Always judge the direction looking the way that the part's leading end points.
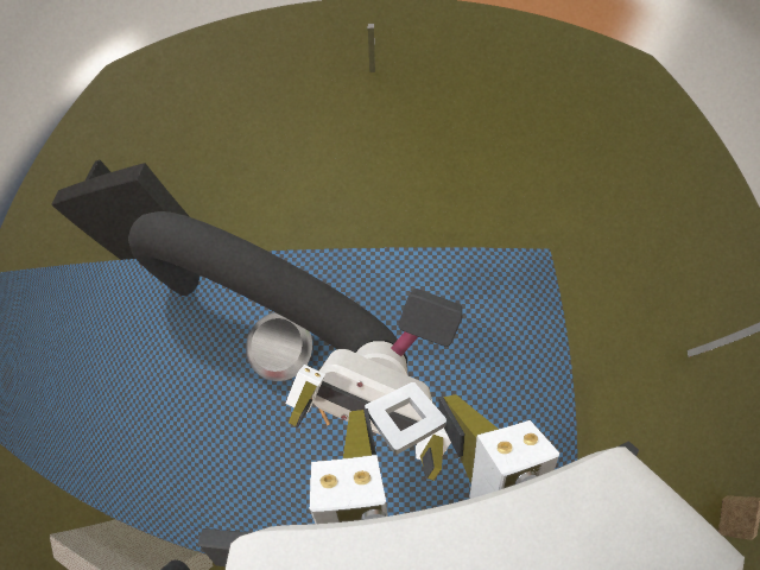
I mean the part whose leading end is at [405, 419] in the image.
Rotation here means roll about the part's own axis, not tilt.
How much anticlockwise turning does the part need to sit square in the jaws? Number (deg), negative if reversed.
-21.1
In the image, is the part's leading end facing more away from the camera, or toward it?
away
